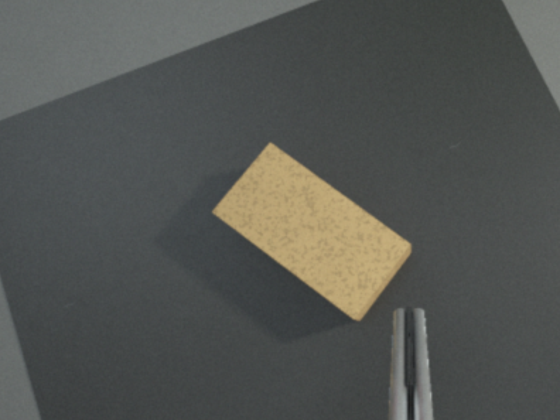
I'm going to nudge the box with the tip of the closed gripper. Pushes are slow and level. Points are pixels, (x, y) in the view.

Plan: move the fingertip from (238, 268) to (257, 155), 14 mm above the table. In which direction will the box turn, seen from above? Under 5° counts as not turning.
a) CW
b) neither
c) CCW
a
